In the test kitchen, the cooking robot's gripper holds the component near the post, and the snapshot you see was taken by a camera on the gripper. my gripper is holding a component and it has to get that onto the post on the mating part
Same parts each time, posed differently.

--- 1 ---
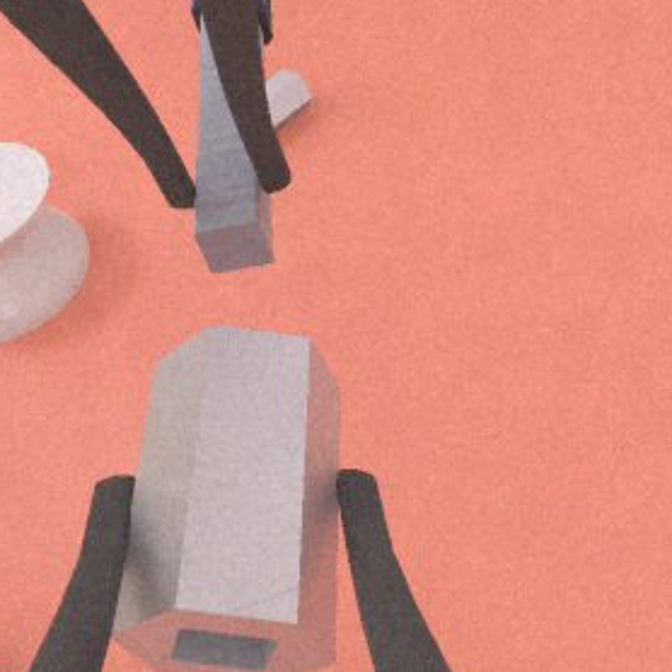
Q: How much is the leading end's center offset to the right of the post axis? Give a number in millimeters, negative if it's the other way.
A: +2.2
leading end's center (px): (249, 373)
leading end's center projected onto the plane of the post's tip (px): (246, 231)
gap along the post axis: 30.4 mm

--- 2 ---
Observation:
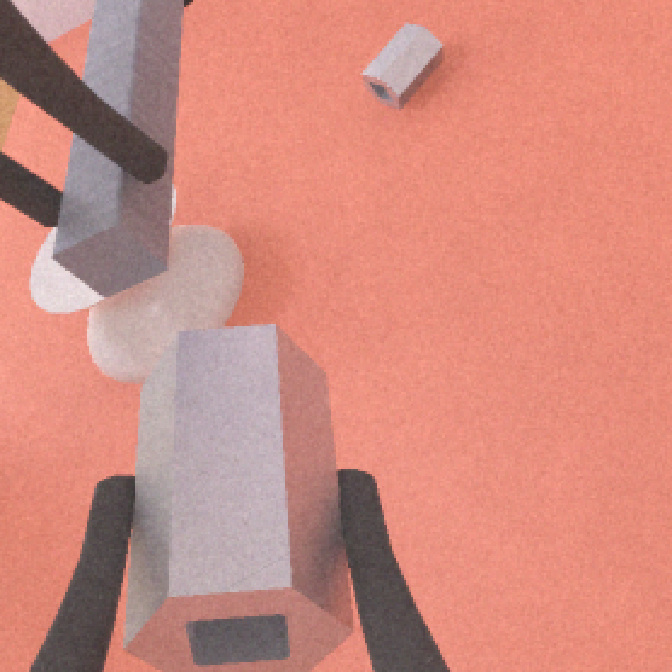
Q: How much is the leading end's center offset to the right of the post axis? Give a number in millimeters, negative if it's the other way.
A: +20.1
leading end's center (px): (233, 378)
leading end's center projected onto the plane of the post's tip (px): (233, 360)
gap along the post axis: 3.5 mm

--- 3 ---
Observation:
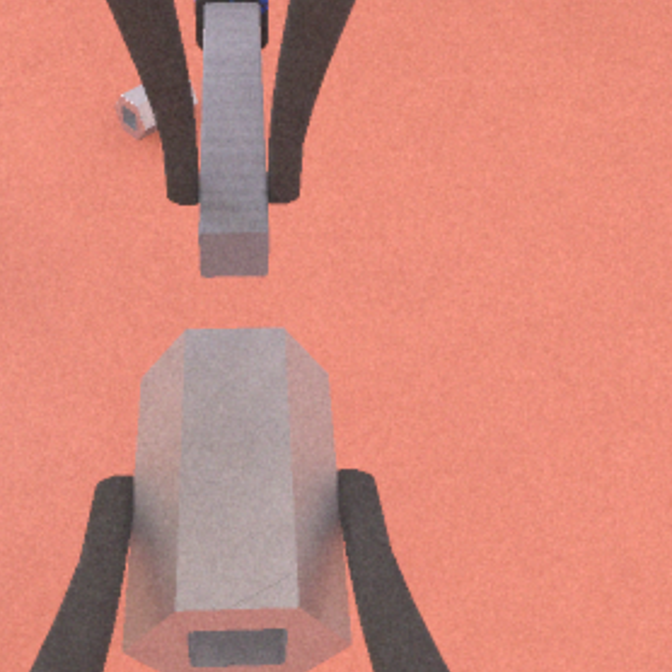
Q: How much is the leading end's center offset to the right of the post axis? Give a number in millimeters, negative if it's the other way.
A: 0.0
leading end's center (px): (235, 374)
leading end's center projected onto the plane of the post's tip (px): (234, 255)
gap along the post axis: 24.9 mm

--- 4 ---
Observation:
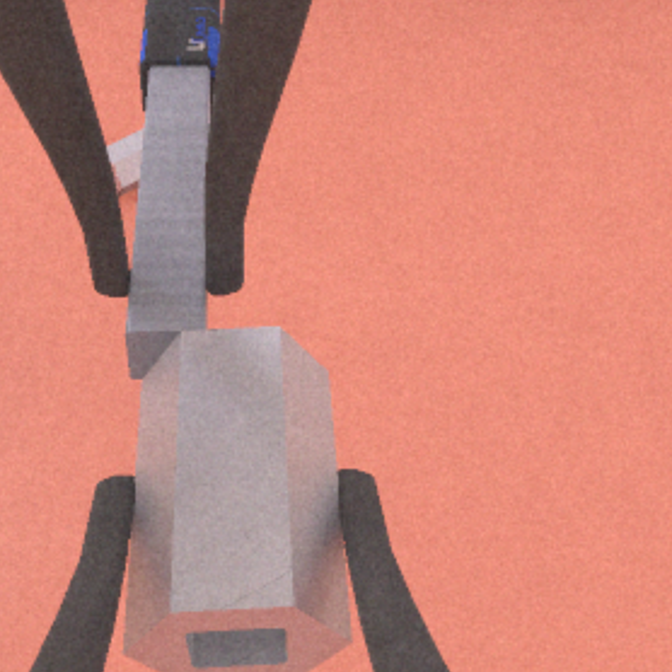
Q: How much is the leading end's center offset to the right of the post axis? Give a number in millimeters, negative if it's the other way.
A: +11.1
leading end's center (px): (235, 374)
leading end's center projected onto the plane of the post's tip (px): (235, 370)
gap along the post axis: 0.8 mm

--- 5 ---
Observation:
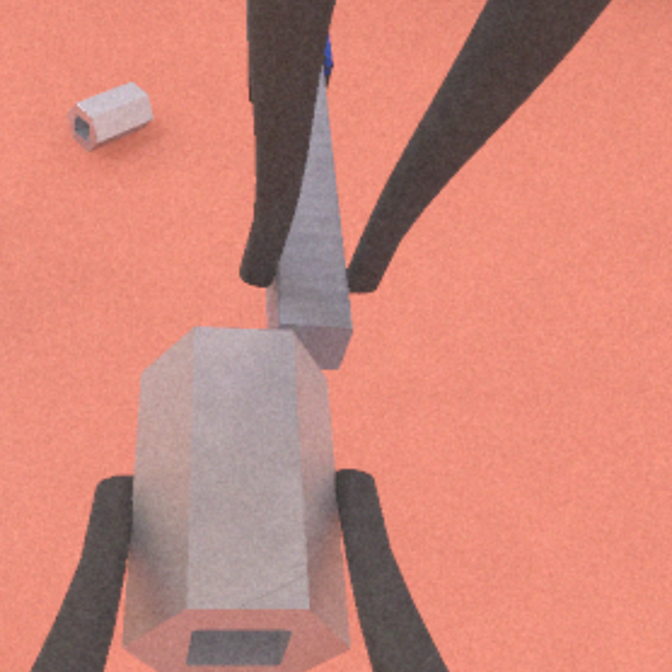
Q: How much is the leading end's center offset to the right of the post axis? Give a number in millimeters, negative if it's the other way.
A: -12.7
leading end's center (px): (235, 374)
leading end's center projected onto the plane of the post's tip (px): (235, 342)
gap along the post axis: 6.2 mm

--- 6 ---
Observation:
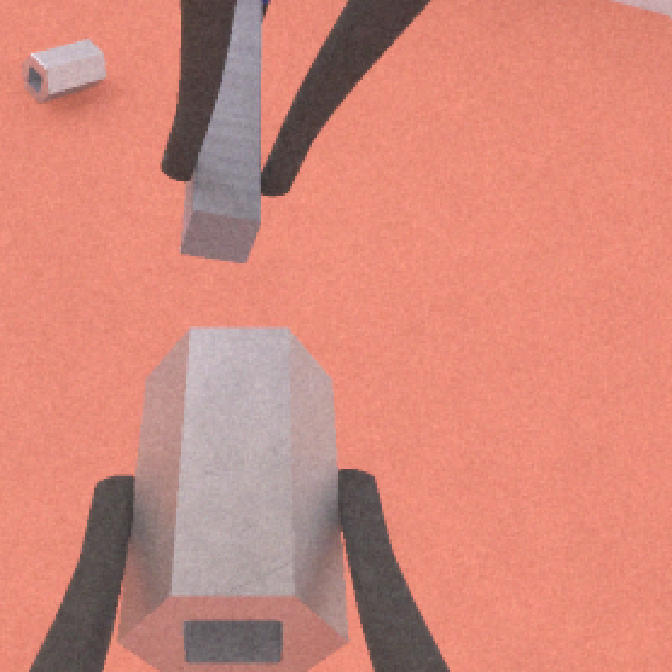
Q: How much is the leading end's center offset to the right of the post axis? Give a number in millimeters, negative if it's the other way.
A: +4.1
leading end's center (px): (239, 377)
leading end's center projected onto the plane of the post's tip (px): (242, 248)
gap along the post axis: 27.2 mm

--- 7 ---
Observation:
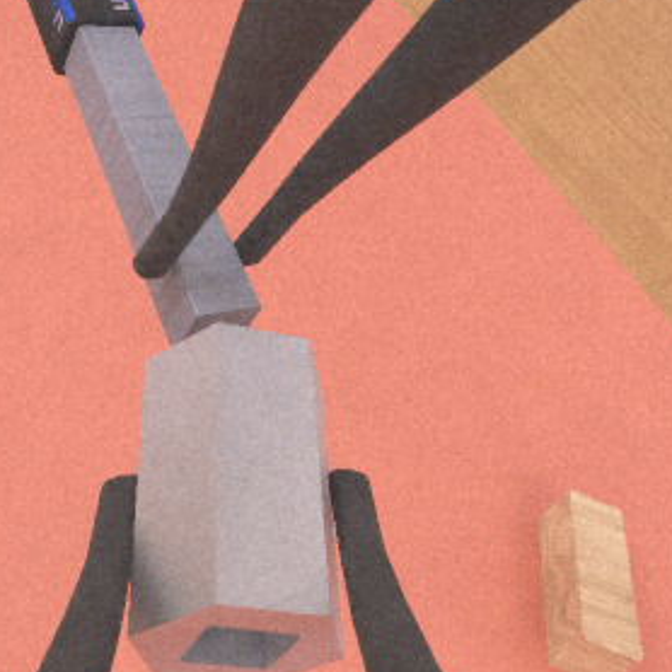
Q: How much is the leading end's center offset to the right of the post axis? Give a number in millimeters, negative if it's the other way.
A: +0.1
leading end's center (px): (236, 374)
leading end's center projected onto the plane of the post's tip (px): (218, 330)
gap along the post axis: 8.4 mm

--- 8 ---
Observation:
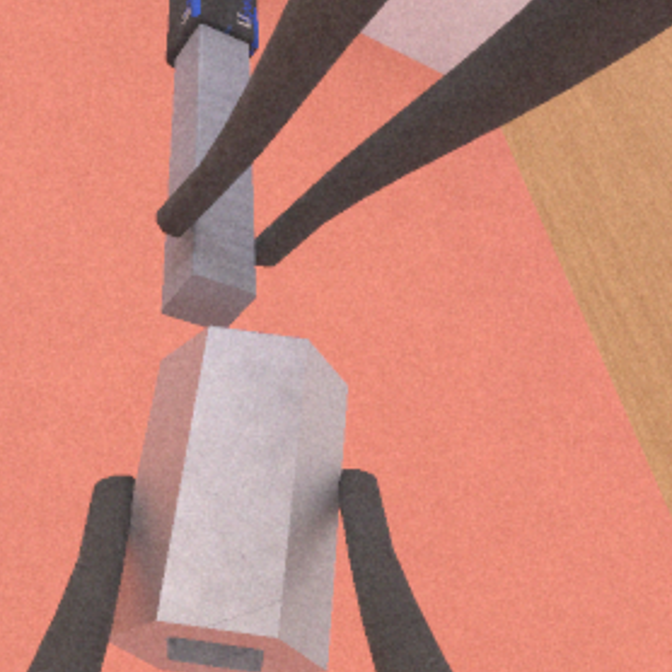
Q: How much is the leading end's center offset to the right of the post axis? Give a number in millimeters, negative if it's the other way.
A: +7.7
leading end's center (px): (254, 371)
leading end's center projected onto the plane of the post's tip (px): (252, 299)
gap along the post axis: 14.3 mm
